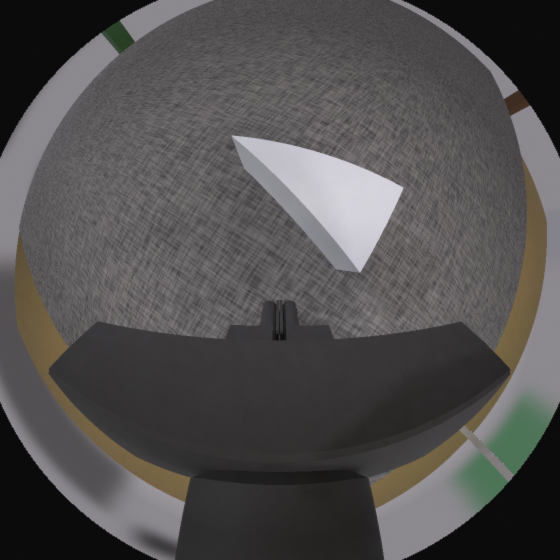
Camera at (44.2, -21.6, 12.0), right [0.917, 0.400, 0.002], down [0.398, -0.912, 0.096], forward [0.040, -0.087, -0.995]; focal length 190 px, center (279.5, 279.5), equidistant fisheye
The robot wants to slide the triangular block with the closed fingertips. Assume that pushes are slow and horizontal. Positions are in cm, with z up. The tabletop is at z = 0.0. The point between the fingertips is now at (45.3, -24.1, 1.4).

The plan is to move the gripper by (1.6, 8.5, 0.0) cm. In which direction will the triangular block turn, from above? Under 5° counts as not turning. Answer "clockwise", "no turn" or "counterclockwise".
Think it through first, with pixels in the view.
The push goes from (279, 309) to (357, 191).
In the view, it goes mostly up.
The center of mass is at (326, 201). Projected to the push's height, it's at (323, 204).
The push's line passes right of the center of mass.
Pushing up, right of the center of mass, turns it counterclockwise.
Answer: counterclockwise

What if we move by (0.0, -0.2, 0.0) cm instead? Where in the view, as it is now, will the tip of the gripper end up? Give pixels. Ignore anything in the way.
(277, 312)

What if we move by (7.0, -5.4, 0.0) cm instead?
(336, 405)

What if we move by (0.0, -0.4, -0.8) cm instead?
(276, 311)
